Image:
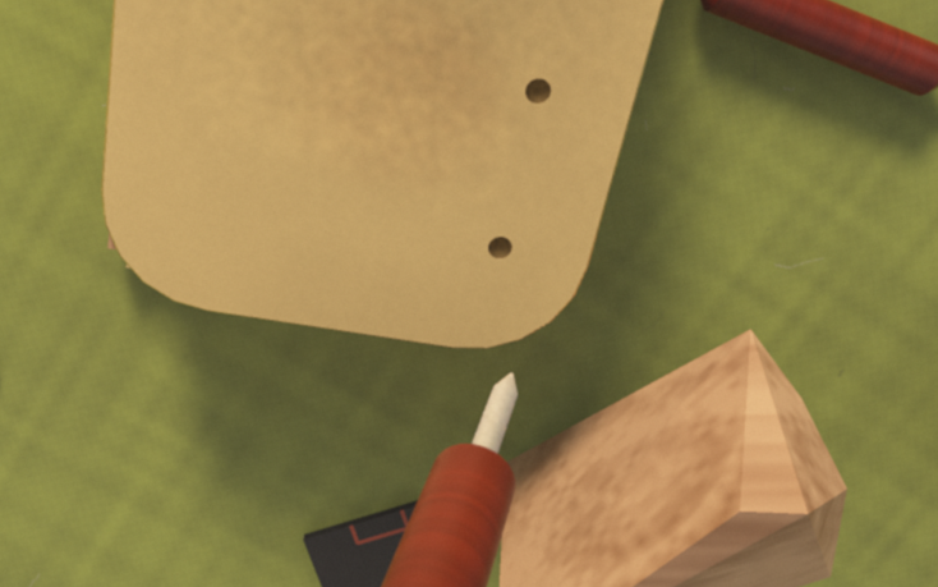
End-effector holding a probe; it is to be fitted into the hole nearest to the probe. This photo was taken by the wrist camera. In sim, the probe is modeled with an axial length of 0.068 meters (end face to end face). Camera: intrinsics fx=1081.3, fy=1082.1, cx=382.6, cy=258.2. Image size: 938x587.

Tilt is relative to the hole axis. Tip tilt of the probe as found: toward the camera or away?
As found, the tip is tilted 5° away from the camera.
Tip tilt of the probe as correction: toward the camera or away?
As correction, the tip should be tilted 5° toward the camera.
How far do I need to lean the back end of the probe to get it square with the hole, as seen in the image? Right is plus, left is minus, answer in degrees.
16°
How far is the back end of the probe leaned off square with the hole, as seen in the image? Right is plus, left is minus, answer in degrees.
-16°
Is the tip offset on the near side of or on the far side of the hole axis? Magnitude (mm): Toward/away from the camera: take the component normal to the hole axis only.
Far side, 1 mm
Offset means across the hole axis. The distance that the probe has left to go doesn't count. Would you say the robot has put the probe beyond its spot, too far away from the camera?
Yes
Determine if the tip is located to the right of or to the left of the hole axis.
Left
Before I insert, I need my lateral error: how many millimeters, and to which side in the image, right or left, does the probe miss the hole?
2 mm, left
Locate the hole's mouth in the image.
(500, 247)
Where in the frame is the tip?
(511, 374)
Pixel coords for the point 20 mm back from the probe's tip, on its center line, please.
(480, 461)
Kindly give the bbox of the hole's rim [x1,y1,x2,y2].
[488, 236, 512, 258]
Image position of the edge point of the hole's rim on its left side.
(488, 250)
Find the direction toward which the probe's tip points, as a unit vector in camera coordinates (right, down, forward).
[0.28, -0.40, 0.87]
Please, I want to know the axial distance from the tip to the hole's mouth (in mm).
35 mm
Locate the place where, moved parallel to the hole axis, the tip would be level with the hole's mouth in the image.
(488, 258)
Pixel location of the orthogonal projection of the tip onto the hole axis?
(526, 362)
